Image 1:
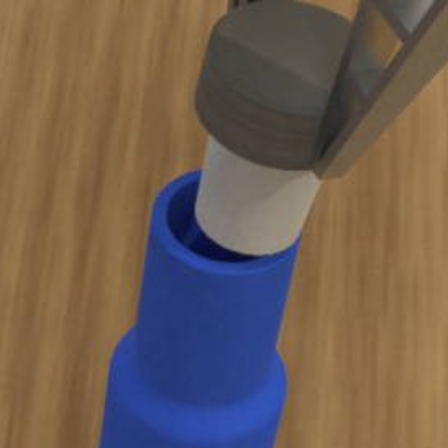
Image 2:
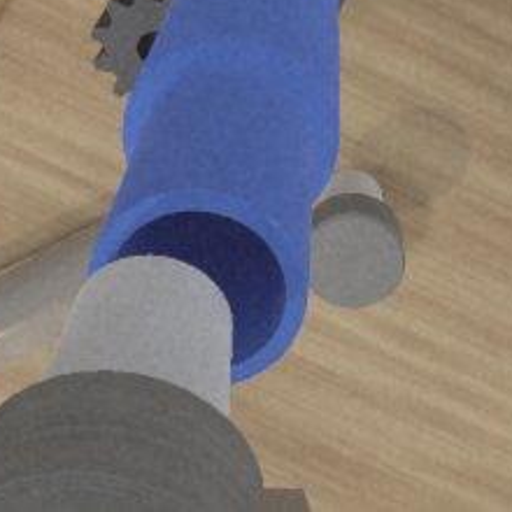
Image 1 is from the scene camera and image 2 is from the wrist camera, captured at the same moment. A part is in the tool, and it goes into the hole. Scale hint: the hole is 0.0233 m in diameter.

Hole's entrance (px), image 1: (226,218)
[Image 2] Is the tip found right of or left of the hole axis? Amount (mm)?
Left, 5 mm
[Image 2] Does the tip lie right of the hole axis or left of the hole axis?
Left
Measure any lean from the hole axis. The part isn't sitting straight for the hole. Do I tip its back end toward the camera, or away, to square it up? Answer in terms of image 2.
Toward
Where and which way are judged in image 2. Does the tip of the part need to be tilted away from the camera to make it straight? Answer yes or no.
yes
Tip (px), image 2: (152,322)
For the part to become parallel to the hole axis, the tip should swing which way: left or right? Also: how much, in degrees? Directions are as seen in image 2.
Right, 2 deg
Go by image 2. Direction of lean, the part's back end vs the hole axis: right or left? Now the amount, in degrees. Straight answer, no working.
Right, 2 deg
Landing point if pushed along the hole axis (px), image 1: (244,234)
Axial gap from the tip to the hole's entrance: 5 mm
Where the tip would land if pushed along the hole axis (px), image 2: (158,301)
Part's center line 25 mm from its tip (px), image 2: (114,489)
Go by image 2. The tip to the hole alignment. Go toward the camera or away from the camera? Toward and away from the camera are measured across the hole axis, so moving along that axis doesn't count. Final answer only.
Toward
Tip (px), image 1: (247,217)
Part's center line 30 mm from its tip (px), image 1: (286,90)
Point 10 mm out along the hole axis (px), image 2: (186,340)
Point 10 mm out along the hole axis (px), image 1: (233,179)
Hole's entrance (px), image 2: (196,292)
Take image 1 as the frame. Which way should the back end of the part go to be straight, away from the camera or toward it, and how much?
Toward the camera, 3 degrees.
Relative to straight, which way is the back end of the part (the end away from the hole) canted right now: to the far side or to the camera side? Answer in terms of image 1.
Far side
